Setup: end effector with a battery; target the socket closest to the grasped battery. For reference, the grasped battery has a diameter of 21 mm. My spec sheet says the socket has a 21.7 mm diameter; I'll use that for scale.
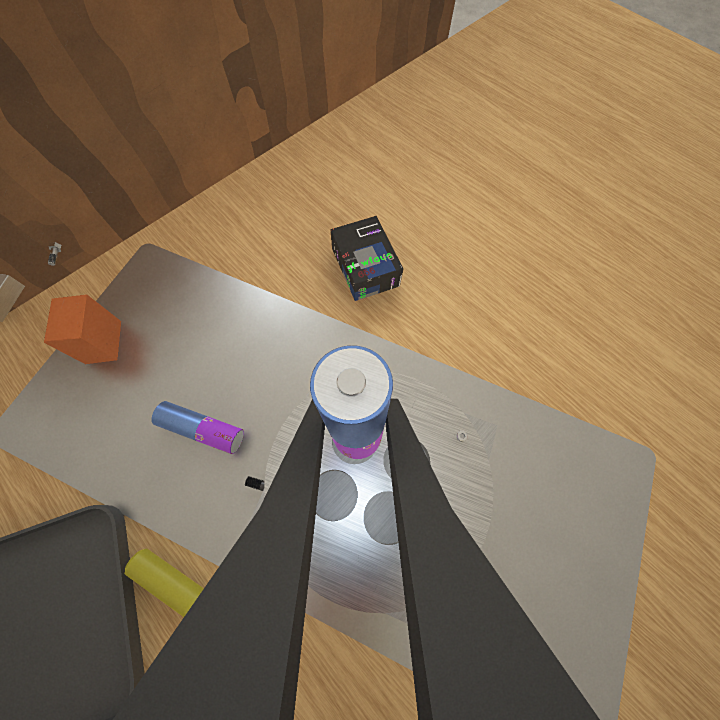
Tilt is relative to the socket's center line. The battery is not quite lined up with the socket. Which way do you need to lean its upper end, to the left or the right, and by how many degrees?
To the right, 2°

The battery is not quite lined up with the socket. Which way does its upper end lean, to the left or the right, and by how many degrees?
To the left, 2°

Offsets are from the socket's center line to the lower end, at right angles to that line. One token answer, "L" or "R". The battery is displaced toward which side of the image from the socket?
R
